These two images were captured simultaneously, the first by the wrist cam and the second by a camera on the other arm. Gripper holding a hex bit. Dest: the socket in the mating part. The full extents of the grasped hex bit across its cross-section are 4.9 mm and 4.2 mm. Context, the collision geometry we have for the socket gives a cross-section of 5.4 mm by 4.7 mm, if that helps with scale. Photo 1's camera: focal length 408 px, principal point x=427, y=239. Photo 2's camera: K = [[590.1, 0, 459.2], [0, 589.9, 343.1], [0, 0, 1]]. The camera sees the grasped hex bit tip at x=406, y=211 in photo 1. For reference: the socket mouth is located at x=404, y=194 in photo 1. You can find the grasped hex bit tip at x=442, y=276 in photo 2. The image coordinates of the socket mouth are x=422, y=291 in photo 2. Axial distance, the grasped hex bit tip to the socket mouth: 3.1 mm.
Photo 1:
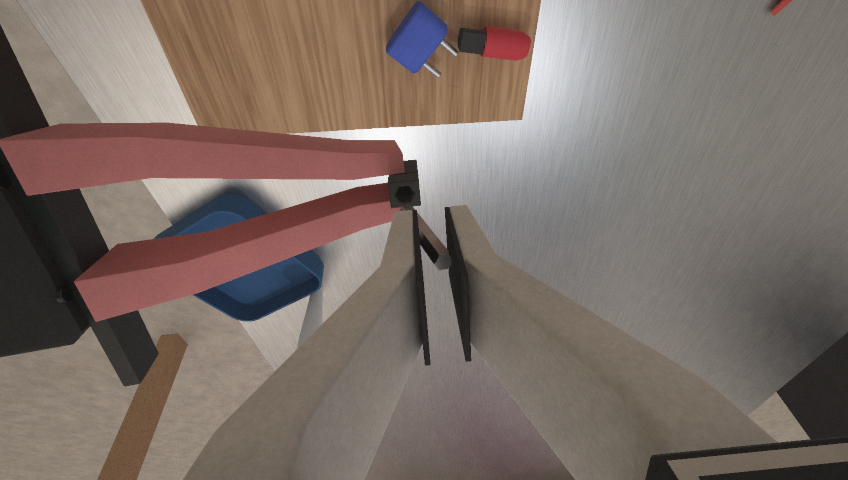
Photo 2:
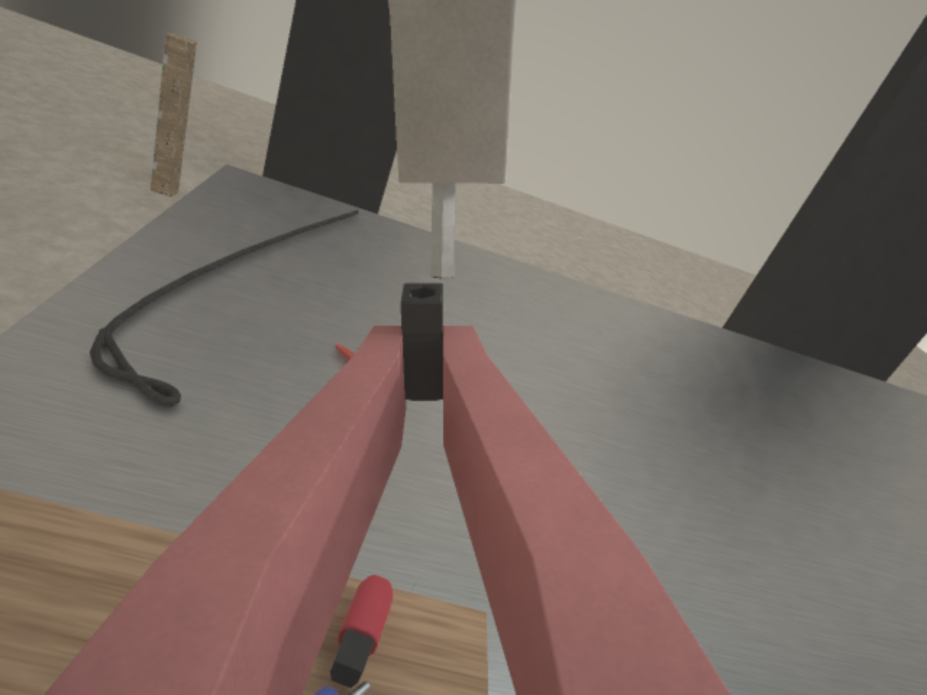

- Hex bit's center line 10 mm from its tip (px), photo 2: x=443, y=224
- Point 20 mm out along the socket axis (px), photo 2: x=419, y=189
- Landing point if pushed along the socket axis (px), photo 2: x=442, y=291
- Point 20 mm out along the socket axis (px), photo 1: x=404, y=221
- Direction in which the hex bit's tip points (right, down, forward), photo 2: [-0.03, 0.96, 0.27]
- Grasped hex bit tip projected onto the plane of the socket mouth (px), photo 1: x=406, y=207
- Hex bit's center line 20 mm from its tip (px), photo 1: x=428, y=240
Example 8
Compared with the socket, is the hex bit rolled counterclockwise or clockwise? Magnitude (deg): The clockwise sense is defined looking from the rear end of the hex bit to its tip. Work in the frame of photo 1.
Clockwise, 3°
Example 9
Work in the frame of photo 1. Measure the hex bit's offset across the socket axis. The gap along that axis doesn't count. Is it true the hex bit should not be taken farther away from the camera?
Yes
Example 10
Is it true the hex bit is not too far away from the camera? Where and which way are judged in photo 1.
No
